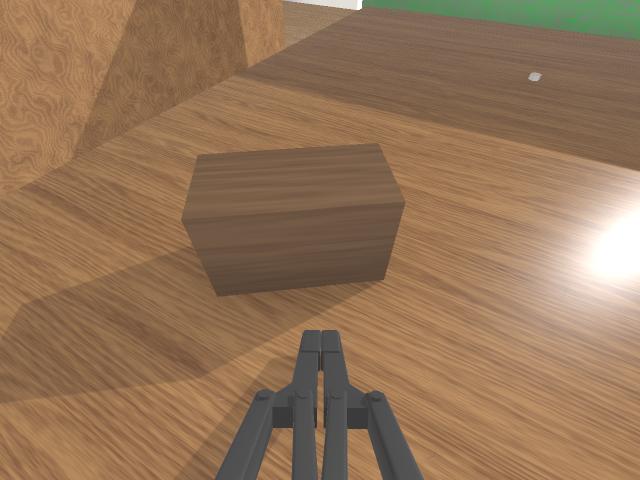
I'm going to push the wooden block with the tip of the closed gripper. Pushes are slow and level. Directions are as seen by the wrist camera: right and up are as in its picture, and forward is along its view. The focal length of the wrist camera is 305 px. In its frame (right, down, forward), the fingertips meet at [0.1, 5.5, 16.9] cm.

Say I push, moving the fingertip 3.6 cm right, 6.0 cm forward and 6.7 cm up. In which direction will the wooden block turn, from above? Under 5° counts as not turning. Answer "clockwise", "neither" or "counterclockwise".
counterclockwise

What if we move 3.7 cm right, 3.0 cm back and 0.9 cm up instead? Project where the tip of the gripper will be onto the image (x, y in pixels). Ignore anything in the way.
[401, 341]
